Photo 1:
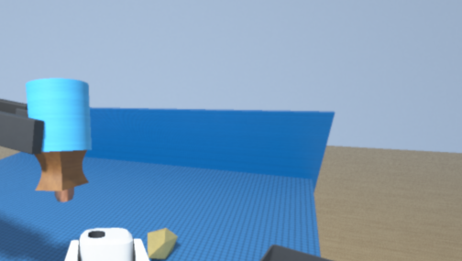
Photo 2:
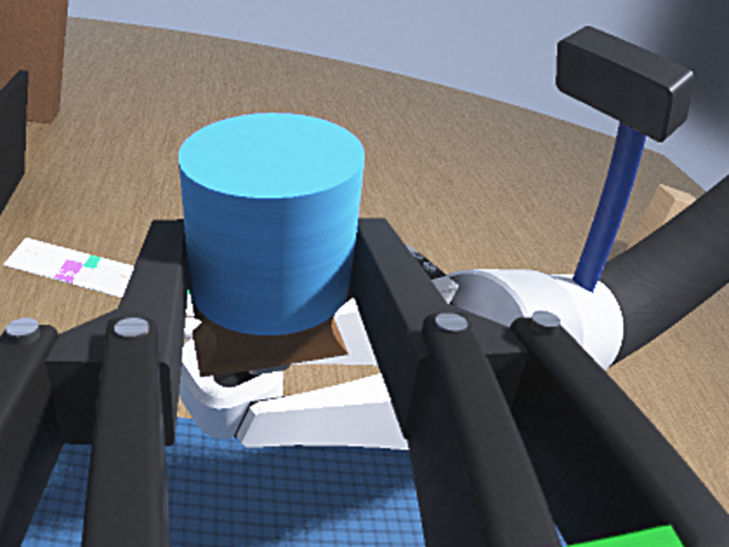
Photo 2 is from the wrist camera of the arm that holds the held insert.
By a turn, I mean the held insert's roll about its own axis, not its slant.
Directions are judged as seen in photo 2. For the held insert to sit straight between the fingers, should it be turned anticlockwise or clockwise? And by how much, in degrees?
9° clockwise
